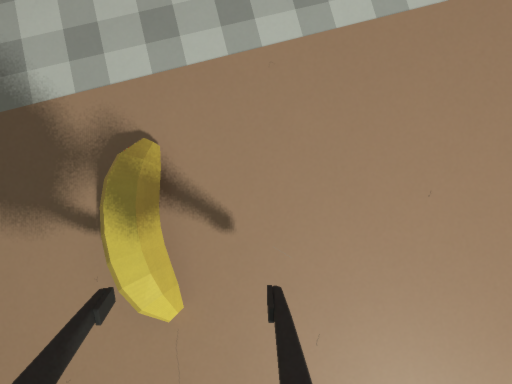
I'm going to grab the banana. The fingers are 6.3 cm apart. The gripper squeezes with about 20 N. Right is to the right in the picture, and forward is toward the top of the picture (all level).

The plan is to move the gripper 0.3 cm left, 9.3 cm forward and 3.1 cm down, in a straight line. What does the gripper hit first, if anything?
The banana

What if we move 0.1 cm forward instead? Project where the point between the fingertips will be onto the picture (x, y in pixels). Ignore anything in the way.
(191, 290)

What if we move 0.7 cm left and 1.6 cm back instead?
(173, 334)

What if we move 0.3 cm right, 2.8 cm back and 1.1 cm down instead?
(200, 353)

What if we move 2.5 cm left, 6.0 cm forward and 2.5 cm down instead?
(153, 162)

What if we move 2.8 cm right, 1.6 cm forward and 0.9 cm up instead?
(259, 255)
